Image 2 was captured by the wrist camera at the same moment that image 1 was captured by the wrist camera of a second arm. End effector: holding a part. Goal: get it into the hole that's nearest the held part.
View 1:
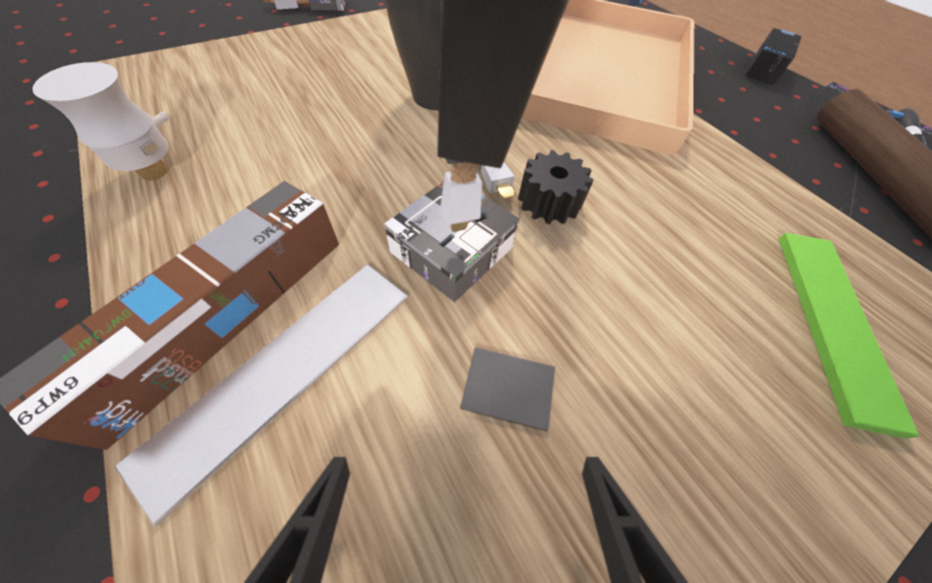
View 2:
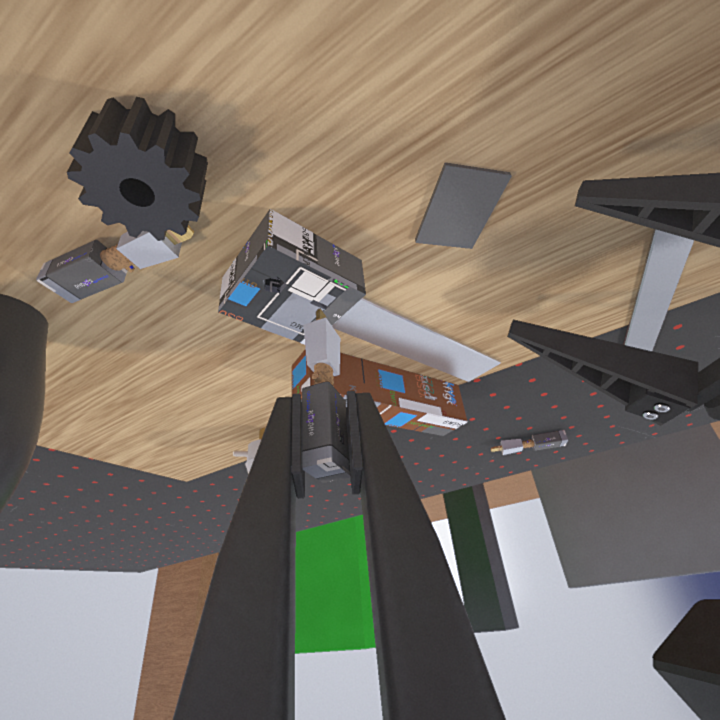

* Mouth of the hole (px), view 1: (447, 240)
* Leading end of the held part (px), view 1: (458, 230)
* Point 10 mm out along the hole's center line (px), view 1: (447, 223)
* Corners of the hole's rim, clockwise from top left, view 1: (438, 243), (451, 233), (455, 236), (443, 247)
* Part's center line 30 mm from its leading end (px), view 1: (464, 166)
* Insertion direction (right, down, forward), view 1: [-0.05, 0.53, 0.85]
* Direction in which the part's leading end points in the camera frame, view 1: [-0.08, 0.53, 0.84]
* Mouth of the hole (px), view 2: (319, 305)
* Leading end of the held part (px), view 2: (321, 312)
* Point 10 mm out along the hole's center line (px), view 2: (320, 325)
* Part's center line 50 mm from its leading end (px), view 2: (325, 436)
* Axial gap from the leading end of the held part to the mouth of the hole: 8 mm
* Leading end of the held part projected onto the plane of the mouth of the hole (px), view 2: (321, 297)
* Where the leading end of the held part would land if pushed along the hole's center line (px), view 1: (457, 242)
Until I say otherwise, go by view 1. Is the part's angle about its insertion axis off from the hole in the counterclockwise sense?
No.
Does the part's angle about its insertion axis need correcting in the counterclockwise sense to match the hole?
Yes.
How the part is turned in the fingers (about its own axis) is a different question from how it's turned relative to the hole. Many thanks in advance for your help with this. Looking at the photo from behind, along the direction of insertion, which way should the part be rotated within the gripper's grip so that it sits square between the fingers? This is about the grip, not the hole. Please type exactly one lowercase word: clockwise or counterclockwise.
clockwise
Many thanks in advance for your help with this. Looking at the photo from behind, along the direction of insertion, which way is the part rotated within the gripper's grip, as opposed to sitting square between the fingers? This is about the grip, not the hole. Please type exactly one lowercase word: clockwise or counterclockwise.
counterclockwise
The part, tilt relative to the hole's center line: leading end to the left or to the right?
Left
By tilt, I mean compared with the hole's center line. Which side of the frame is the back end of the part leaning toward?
Right
